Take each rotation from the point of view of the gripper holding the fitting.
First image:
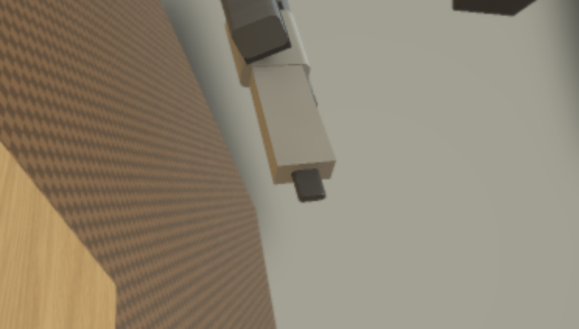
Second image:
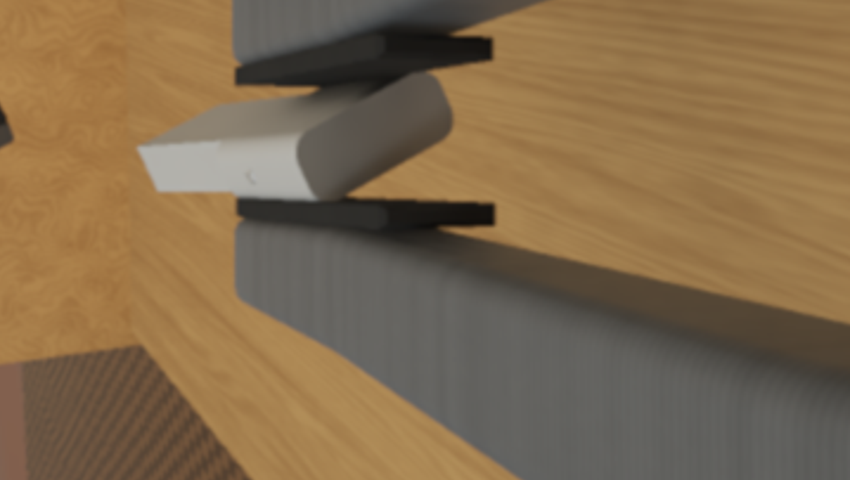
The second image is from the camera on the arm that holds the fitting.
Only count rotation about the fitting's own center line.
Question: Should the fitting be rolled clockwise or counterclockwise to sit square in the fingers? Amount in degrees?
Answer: clockwise, 26°
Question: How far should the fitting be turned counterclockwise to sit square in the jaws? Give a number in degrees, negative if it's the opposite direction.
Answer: -26
